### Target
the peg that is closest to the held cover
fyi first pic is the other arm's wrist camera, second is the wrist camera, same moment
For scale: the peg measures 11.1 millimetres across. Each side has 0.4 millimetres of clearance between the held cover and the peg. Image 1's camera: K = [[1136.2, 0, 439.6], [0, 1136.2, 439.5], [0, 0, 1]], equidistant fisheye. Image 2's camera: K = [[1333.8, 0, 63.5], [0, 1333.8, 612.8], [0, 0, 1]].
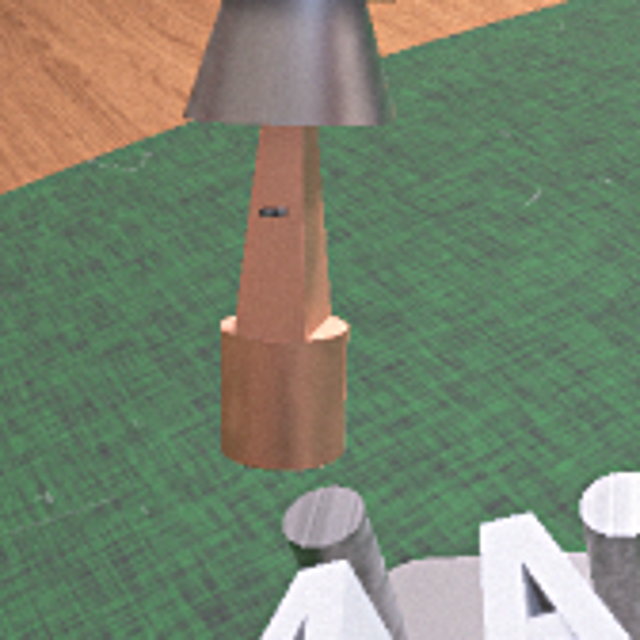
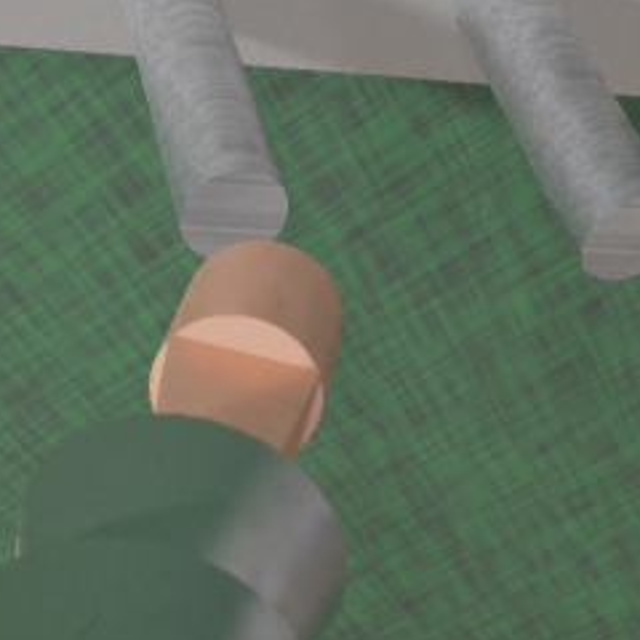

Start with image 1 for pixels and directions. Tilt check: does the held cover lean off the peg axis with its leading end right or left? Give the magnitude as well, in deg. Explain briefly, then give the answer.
Leading end at (282, 449)
50 mm back along its center line: (293, 37)
If it were straight, that would be at (146, 84)
The difference has a component of 161.6 px right
At about 9.31 px/mm, that's 161.6 / 9.31 = 17.4 mm
Its tail end leans asin(17.4 / 50) = 20° that way, so its leading end points left
Answer: left, 20°
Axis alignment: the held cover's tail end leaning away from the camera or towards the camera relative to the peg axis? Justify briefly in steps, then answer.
If it were straight, the held cover would be seen about 52° from end-on
It's seen about 70° from end-on
Its tail end leans 70 - 52 = 18° away from the camera, so its leading end points towards the camera
Answer: away
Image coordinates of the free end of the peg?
(323, 516)
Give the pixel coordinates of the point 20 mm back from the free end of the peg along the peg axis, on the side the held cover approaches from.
(279, 400)
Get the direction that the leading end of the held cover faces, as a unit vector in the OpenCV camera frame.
[-0.06, 0.94, 0.33]
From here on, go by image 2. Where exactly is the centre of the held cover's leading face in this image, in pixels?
(262, 314)
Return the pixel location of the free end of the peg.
(234, 216)
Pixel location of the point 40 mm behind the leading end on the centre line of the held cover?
(179, 554)
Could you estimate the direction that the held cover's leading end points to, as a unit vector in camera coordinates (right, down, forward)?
[0.27, -0.62, 0.74]
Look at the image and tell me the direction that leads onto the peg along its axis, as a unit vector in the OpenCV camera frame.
[-0.11, -0.81, 0.58]
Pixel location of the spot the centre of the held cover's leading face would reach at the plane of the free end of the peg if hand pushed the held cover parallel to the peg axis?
(237, 230)
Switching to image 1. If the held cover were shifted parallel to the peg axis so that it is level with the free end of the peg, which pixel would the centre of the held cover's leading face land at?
(310, 521)
